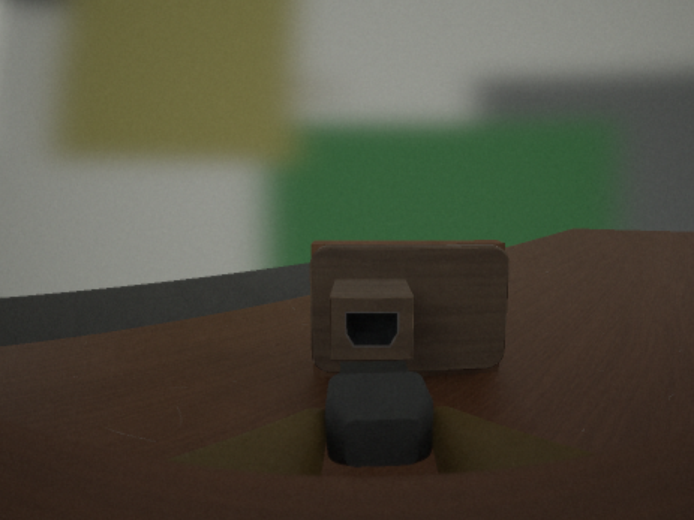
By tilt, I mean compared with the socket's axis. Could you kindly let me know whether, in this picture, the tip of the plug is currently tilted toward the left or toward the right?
The tip is tilted toward the left.

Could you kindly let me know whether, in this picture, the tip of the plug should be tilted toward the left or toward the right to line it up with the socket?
The tip should be tilted toward the right.

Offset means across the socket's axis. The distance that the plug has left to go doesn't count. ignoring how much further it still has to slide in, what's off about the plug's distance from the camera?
it's too far

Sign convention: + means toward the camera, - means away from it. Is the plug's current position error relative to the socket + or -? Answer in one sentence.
The error is -.

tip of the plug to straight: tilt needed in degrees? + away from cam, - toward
-3°
